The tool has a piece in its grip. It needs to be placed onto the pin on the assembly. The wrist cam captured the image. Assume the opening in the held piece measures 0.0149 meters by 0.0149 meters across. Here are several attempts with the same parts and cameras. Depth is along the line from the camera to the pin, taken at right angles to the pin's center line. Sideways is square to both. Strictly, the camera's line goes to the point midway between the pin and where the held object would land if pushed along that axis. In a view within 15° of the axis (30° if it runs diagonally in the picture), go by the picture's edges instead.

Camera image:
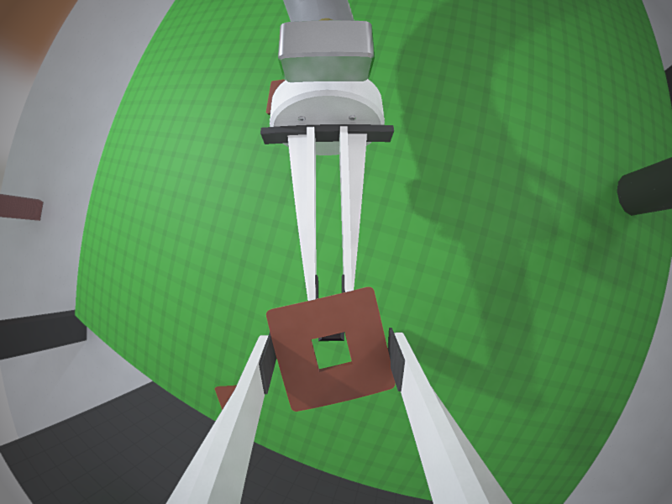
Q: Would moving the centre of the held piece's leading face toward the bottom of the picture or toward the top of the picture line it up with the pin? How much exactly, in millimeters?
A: up, 3.4 mm

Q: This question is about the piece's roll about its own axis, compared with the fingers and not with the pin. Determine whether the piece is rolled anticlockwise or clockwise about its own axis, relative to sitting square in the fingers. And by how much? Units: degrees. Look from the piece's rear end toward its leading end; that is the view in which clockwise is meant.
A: anticlockwise, 12°

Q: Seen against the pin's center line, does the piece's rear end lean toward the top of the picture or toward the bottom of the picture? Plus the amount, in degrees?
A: up, 3°

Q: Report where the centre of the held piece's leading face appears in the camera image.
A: (331, 349)

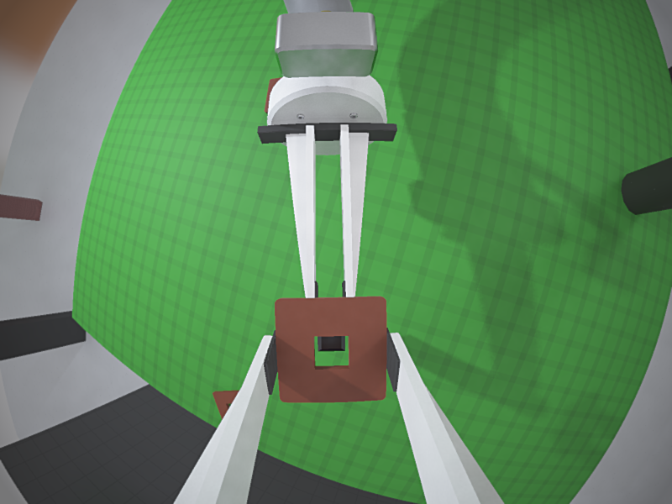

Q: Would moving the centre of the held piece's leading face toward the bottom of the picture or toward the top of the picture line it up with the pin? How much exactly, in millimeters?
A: 0.0 mm

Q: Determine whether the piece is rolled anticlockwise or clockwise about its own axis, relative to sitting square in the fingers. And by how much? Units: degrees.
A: 0°

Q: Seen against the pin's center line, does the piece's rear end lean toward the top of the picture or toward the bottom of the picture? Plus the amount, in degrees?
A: 0°

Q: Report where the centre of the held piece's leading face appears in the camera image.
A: (331, 349)

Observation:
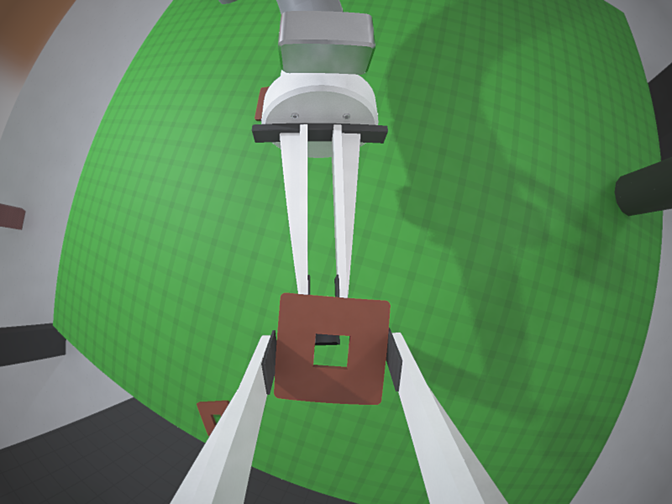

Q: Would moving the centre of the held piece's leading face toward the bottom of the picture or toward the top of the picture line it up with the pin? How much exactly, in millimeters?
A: up, 5.6 mm

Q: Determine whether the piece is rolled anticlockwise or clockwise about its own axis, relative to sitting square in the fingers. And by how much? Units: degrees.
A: clockwise, 6°

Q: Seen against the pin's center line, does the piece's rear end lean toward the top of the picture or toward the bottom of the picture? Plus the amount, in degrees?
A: 0°

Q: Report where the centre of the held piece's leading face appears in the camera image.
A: (331, 349)

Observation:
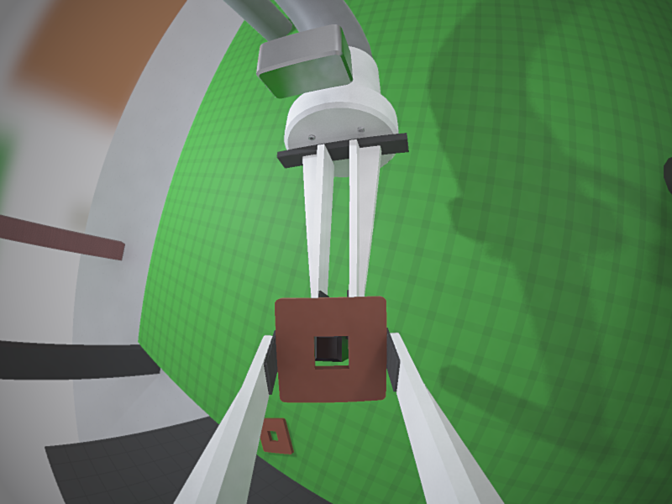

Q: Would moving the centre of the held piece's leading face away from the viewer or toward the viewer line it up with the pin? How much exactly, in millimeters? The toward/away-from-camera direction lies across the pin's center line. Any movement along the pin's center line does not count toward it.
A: away, 5.7 mm

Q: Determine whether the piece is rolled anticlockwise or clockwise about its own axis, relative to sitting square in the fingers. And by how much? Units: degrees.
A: 0°

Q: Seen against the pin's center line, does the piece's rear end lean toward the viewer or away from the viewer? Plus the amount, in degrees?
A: toward, 13°

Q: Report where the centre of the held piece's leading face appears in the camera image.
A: (331, 349)

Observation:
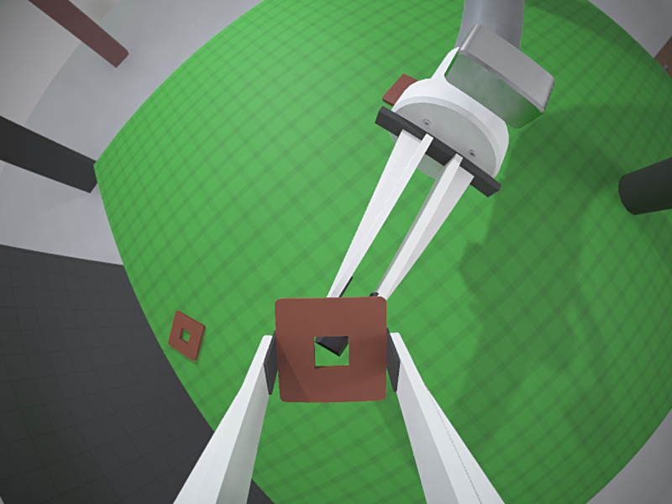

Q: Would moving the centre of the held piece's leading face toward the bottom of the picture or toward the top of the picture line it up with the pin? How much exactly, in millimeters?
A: up, 2.6 mm

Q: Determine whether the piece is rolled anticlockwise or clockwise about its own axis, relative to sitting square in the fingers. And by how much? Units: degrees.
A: 0°

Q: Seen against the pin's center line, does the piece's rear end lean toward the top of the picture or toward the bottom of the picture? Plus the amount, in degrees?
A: 0°

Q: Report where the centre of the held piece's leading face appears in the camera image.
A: (331, 349)
